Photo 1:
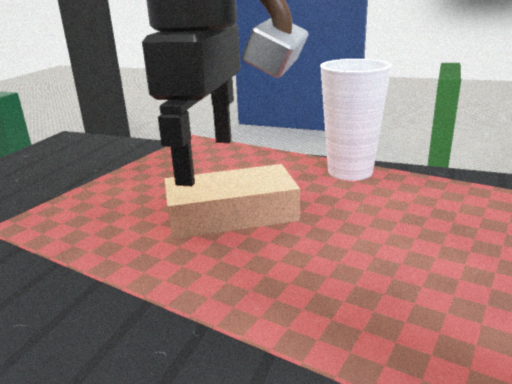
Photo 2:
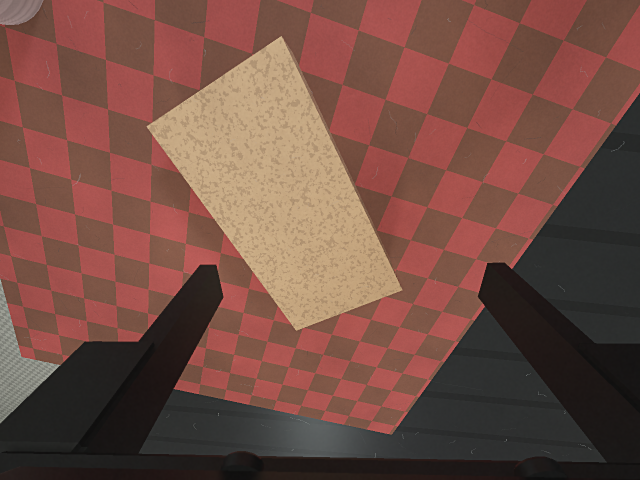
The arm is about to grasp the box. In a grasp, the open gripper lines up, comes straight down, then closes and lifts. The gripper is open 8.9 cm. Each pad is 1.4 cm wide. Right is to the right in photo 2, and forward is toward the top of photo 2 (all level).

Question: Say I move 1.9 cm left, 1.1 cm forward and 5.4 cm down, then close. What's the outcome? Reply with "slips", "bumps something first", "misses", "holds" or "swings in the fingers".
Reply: holds

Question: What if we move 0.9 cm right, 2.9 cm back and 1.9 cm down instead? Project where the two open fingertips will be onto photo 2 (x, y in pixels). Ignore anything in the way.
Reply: (266, 309) and (464, 309)
